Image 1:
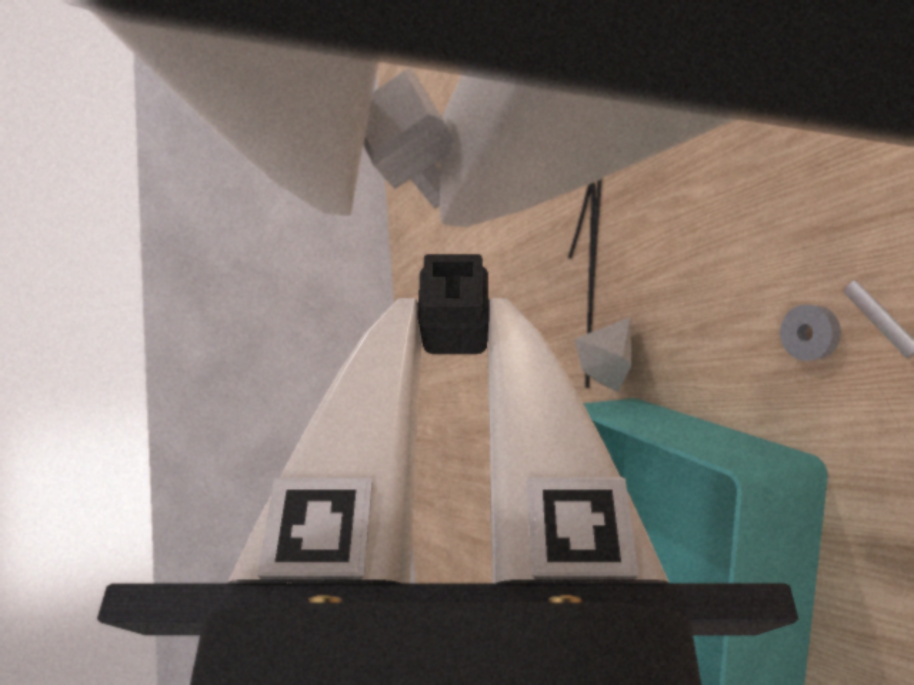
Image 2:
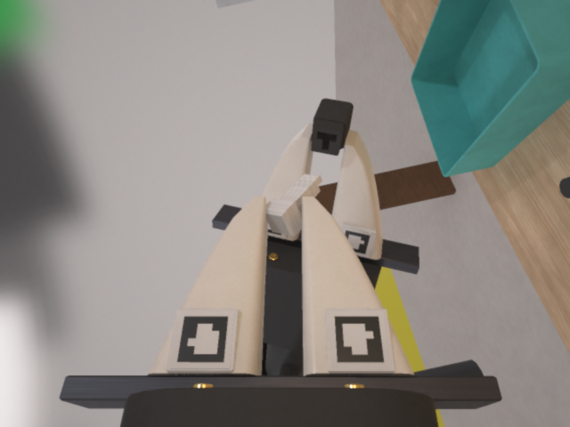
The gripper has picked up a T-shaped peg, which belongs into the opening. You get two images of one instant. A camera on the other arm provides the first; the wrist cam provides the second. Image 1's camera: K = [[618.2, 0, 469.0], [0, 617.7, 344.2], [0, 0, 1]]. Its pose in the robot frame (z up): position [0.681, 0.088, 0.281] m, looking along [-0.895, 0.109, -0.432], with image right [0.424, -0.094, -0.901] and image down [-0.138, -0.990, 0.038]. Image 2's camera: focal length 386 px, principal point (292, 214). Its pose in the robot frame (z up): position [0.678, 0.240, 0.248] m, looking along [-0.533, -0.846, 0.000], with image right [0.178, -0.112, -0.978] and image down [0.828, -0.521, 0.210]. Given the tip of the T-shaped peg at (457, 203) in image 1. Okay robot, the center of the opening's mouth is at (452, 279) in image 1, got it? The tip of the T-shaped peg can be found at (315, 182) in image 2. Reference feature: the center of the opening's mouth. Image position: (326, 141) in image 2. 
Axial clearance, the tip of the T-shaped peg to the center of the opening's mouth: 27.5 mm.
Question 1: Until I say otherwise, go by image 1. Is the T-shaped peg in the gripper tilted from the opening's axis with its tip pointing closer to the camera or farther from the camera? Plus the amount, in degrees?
4 deg farther
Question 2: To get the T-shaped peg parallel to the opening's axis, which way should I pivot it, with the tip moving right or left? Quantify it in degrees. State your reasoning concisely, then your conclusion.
Tip at (457, 203)
20 mm back along its center line: (405, 133)
If it were straight, that would be at (454, 116)
The difference has a component of 49.5 px left
At about 7.34 px/mm, that's 49.5 / 7.34 = 6.7 mm
Its rear end leans asin(6.7 / 20) = 20° that way, so its tip points right
Final answer: 20 deg left
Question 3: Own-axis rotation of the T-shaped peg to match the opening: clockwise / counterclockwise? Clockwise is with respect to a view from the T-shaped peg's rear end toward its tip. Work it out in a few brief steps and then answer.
Across its tip, its midline runs from (438, 215) to (476, 190)
Matched to the opening, that would run from (436, 207) to (478, 198)
So it's rolled about 25° counterclockwise
Final answer: clockwise
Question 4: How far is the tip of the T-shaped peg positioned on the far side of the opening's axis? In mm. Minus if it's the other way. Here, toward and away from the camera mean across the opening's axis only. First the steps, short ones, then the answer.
Image 1: tip at (457, 203), opening at (452, 279)
Image 2: tip at (315, 182), opening at (326, 141)
Let g be the gap along the axis, d the offset away from image 1's camera, and s the offset to the right in image 1
s ≈ 1.4 mm
In image 1 it looks 12.6 mm out along the axis: 0.47 g + 0.88 d - 0.01 s = 12.6
In image 2 it looks 15.4 mm out along the axis: 0.56 g - 0.81 d - 0.19 s = 15.4
Solving: g = 27.5 mm, d = -0.3 mm
Final answer: -0.3
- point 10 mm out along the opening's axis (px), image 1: (451, 255)
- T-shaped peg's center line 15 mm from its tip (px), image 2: (293, 206)
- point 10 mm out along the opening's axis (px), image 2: (321, 154)
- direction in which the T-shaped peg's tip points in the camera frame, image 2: [0.56, -0.62, 0.55]
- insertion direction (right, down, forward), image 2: [0.25, -0.67, 0.70]
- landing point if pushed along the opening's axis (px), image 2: (329, 142)
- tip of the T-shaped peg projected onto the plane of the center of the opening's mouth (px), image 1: (459, 280)
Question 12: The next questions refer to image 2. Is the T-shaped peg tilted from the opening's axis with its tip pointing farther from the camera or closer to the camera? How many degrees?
9 deg closer
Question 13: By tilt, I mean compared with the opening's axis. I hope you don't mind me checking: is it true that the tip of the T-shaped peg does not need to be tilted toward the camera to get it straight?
Yes
